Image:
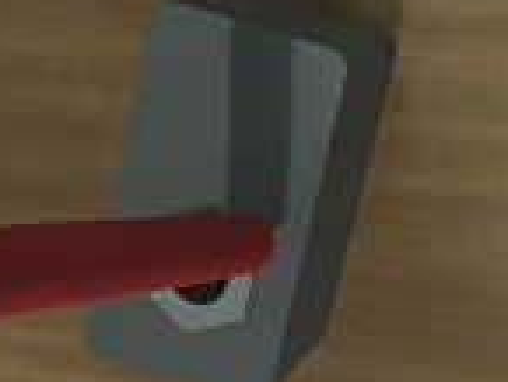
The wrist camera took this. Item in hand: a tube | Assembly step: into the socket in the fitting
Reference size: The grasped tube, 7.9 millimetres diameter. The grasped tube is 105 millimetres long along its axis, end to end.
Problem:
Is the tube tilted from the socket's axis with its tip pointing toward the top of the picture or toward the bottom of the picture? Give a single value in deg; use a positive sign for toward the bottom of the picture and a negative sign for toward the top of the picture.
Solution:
11
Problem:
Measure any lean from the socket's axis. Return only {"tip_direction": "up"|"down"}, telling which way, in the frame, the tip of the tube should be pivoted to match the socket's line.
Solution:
{"tip_direction": "up"}
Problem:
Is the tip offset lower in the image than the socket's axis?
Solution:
No
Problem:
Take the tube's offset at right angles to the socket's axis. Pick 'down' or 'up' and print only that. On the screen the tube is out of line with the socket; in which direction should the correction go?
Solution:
down
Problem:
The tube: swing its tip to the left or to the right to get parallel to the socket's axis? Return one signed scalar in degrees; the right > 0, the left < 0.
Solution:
-5
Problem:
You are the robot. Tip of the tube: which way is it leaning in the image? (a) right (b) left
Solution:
a
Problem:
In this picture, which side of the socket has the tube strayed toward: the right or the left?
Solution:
It has strayed toward the right.
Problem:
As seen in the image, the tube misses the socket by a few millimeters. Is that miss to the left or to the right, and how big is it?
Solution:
To the right, 7.0 mm
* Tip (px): [245, 243]
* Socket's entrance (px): [198, 274]
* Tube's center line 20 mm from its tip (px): [163, 252]
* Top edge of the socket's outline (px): [196, 242]
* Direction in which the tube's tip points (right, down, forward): [0.23, 0.01, 0.97]
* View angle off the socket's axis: 28 degrees
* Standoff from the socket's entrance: 1.8 mm
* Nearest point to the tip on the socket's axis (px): [192, 277]
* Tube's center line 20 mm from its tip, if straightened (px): [177, 288]
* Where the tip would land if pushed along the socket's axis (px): [250, 239]
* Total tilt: 12 degrees
